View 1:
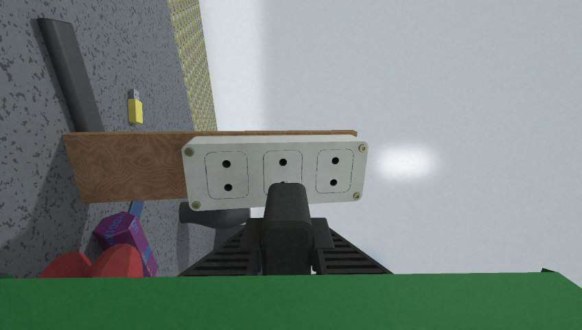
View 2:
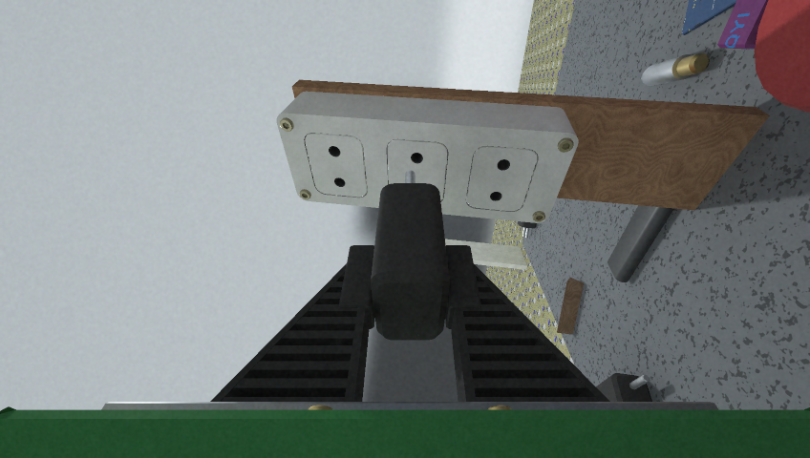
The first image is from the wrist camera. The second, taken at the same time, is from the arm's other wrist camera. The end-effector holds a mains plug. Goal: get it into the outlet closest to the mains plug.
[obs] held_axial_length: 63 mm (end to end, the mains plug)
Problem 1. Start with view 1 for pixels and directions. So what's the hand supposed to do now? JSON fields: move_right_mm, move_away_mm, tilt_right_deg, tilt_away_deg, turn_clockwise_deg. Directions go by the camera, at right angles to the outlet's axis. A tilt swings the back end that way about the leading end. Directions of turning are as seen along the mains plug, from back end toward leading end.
{"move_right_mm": 2.1, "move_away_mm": -6.7, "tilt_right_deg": 8, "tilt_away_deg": 2, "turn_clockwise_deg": 1}
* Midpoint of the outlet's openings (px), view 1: (282, 173)
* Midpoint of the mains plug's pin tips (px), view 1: (287, 195)
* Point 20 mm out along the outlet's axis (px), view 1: (286, 183)
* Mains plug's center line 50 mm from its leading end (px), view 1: (286, 240)
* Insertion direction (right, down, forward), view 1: [-0.17, -0.33, 0.93]
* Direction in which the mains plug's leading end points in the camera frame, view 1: [-0.03, -0.33, 0.94]
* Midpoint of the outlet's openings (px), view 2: (416, 174)
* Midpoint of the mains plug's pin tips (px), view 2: (410, 192)
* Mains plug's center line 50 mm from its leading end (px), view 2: (410, 281)
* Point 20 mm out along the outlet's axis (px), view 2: (411, 197)
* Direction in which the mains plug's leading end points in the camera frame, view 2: [0.00, -0.69, 0.73]
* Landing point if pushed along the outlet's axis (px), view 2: (416, 162)
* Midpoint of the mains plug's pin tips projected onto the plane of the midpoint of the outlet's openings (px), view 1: (282, 182)

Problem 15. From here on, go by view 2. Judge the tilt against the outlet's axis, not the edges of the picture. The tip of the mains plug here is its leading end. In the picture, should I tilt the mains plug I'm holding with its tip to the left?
No

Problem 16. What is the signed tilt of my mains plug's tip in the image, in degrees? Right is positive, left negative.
-7.8°
